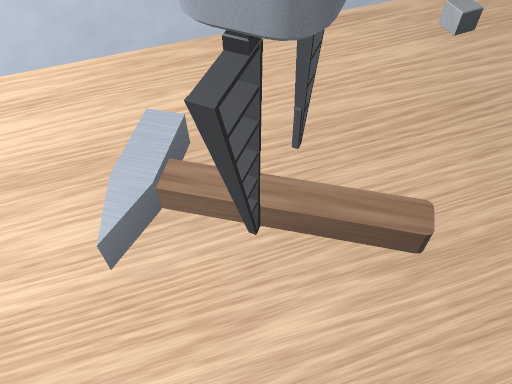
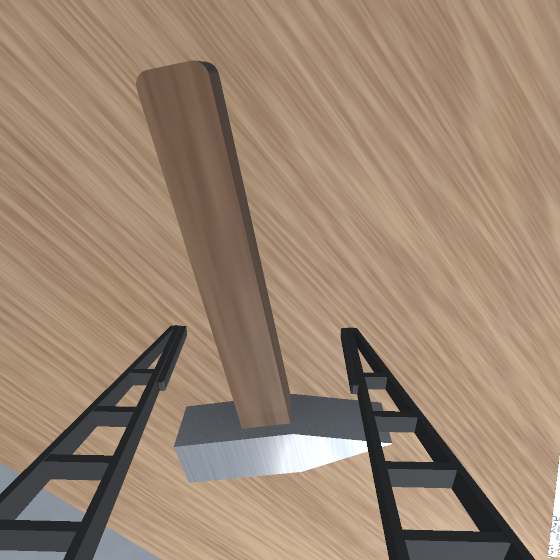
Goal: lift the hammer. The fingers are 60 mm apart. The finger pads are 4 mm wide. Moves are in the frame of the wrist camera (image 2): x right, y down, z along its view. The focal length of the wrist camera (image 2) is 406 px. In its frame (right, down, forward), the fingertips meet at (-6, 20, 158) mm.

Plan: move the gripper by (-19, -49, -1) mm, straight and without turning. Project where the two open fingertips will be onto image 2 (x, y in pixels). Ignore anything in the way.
(136, 205) and (290, 206)

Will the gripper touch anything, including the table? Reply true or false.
false

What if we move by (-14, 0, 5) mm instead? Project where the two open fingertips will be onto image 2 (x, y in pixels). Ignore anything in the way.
(155, 328) and (303, 330)

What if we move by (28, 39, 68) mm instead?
(265, 384) and (373, 385)
